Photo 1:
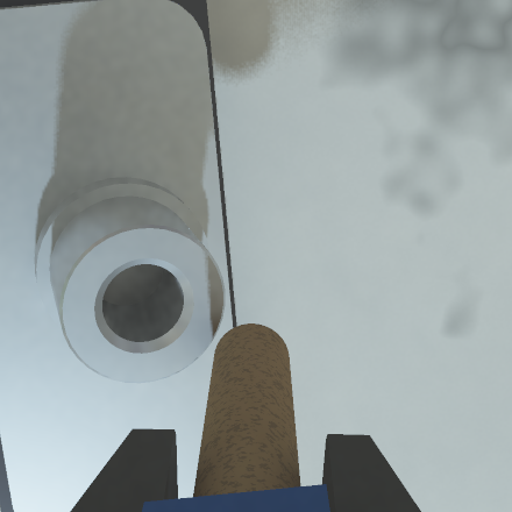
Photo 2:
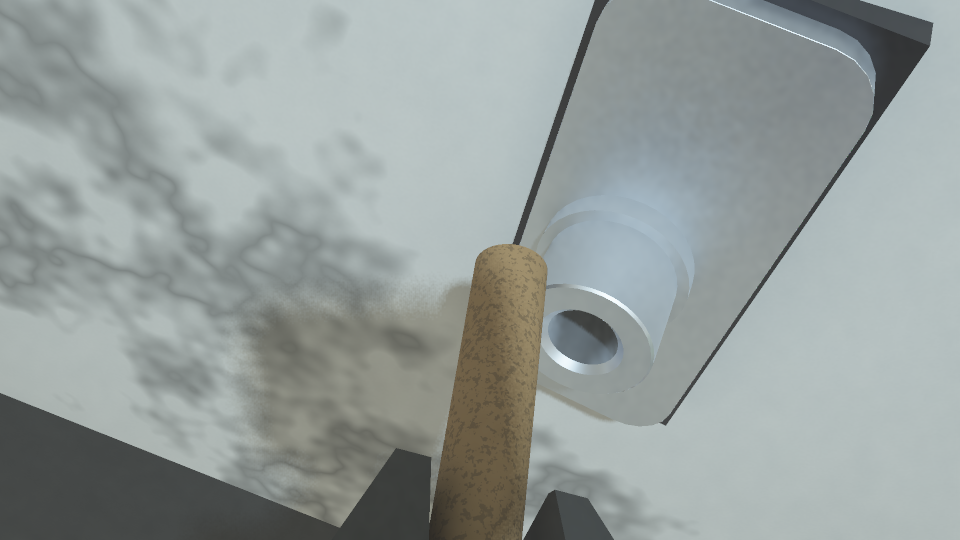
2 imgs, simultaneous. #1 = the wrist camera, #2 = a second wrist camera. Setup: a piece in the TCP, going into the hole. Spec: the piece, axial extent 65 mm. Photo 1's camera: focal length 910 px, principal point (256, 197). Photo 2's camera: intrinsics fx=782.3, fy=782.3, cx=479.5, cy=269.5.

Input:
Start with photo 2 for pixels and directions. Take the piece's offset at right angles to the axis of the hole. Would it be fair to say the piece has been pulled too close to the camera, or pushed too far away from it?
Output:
pulled
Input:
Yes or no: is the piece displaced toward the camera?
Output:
Yes
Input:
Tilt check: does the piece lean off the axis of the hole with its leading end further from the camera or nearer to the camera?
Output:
nearer
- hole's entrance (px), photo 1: (145, 306)
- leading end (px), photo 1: (251, 359)
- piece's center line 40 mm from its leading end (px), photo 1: (247, 496)
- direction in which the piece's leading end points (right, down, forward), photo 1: [0.01, -0.17, 0.99]
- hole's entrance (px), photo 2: (580, 343)
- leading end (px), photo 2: (511, 268)
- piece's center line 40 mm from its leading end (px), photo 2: (476, 524)
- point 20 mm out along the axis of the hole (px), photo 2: (538, 437)
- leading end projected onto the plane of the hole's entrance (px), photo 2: (515, 261)
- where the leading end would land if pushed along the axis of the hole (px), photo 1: (248, 355)
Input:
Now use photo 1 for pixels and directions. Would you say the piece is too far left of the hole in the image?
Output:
No
